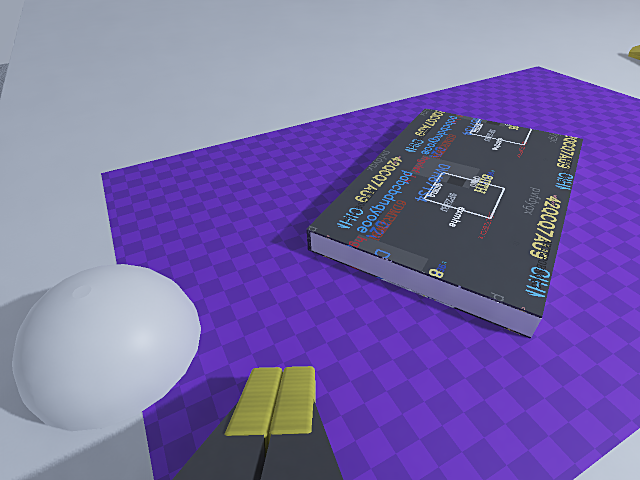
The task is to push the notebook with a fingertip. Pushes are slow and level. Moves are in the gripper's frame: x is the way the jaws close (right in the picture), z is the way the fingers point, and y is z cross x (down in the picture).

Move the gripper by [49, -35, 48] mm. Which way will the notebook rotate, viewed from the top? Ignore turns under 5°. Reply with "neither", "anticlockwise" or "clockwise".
neither

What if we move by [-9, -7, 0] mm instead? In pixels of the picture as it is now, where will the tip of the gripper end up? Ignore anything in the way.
[253, 360]
